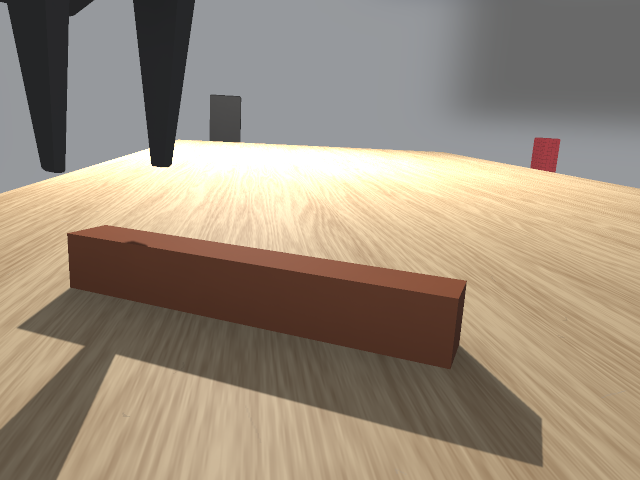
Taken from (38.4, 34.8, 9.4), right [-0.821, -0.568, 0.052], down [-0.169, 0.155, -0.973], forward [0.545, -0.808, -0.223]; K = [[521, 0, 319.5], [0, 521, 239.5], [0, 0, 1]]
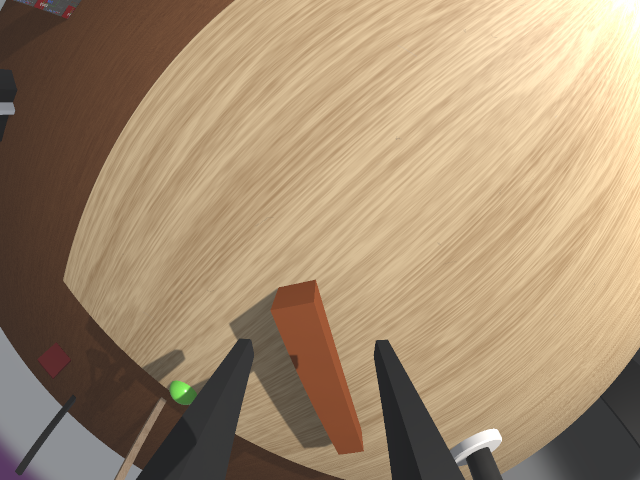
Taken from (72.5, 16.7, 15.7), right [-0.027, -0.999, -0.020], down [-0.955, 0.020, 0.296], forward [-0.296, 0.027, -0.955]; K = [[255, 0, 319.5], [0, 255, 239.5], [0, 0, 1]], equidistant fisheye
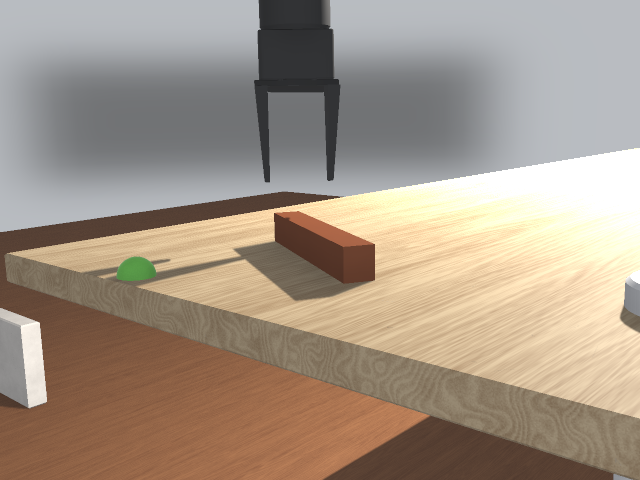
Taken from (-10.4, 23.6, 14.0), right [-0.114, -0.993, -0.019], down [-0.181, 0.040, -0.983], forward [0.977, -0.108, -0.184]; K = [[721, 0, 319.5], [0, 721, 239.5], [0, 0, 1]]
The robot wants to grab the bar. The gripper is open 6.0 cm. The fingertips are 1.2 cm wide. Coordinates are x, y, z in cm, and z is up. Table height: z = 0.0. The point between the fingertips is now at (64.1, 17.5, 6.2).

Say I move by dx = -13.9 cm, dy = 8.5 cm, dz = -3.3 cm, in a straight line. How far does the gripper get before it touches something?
All the way

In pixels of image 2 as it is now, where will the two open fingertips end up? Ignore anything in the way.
(204, 419) and (262, 428)

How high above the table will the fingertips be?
2.9 cm

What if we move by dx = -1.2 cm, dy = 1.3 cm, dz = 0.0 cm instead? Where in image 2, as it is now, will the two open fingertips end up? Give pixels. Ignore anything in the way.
(233, 361) and (347, 366)

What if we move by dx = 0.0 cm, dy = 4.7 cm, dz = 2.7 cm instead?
(150, 369) and (268, 390)

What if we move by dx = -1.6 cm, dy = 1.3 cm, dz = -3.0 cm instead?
(248, 333) and (343, 336)
